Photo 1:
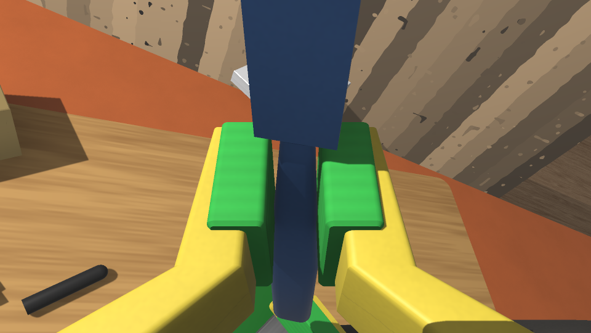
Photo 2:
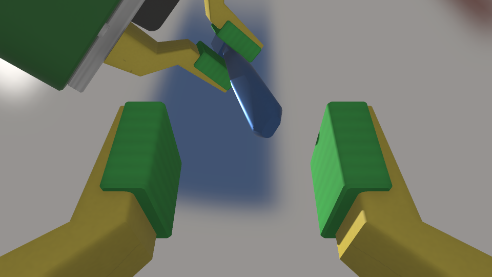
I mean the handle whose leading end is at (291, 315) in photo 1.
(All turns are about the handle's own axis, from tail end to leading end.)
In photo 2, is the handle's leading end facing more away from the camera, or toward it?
toward
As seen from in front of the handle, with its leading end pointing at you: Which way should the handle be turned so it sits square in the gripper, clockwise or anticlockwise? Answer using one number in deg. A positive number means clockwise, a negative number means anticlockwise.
11
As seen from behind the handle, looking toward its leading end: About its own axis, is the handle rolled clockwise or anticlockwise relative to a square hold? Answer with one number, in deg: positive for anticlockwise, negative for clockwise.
-11
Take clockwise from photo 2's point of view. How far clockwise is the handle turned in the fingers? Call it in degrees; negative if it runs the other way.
-11
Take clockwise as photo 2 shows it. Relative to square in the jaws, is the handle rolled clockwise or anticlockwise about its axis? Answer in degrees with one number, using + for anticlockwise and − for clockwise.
11
